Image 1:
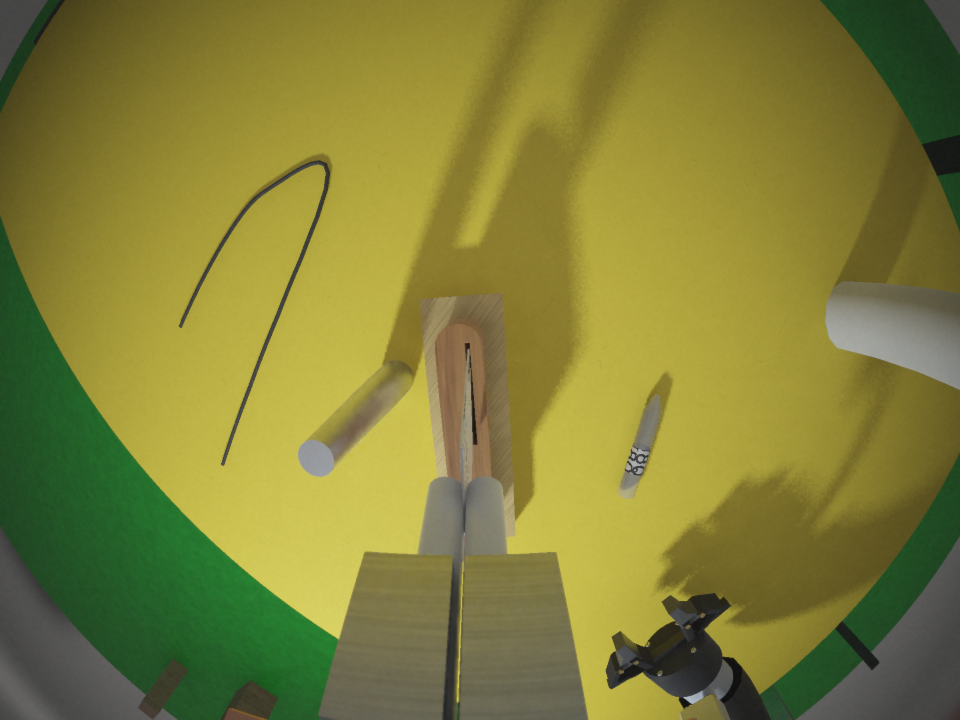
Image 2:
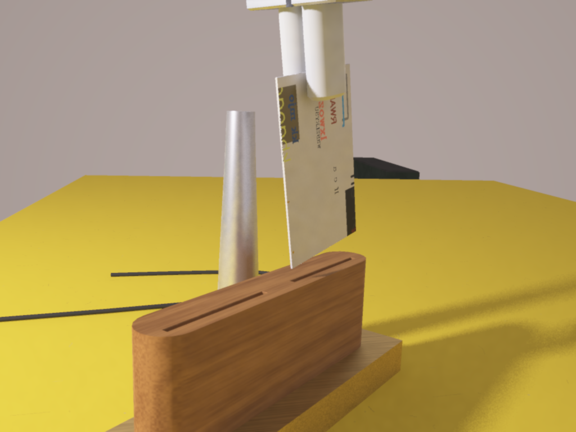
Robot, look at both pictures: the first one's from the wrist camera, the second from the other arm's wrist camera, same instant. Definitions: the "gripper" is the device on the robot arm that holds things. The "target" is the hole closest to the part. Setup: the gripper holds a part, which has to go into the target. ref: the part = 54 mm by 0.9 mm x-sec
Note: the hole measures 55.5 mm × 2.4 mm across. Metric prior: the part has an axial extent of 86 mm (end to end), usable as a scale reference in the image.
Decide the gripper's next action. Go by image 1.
Tilt the part's back end 10.4° up in the image, pivoting on its tip. Turn it 3.1° counterclockwise, as seen from its back end. Then push it straight in.
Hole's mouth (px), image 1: (471, 395)
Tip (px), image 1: (470, 400)
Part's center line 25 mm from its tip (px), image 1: (469, 424)
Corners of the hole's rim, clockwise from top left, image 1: (464, 343), (469, 342), (477, 444), (473, 444)
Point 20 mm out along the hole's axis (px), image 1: (469, 406)
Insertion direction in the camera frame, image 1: [0.01, -0.17, 0.99]
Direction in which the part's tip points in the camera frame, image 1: [0.00, -0.34, 0.94]
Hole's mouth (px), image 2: (324, 268)
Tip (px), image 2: (325, 248)
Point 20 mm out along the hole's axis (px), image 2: (326, 229)
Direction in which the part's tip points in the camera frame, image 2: [0.08, 0.94, 0.33]
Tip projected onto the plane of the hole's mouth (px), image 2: (324, 268)
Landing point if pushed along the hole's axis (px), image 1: (471, 395)

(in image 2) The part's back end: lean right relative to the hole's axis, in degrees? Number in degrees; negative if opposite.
-5.4

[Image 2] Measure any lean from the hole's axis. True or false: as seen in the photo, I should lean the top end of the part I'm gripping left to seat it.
False
